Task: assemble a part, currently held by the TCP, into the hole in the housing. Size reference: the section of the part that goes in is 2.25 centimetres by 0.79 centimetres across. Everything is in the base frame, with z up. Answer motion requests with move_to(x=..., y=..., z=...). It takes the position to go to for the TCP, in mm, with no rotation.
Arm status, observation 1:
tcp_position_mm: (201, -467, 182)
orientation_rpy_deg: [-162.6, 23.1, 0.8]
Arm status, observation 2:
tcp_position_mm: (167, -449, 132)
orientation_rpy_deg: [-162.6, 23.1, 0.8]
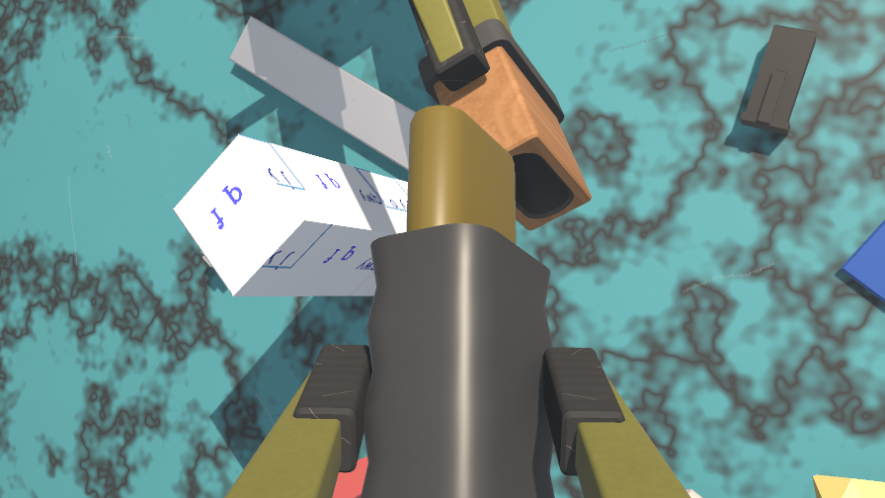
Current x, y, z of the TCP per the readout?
(167, -449, 132)

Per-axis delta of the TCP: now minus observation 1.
(-34, 18, -50)
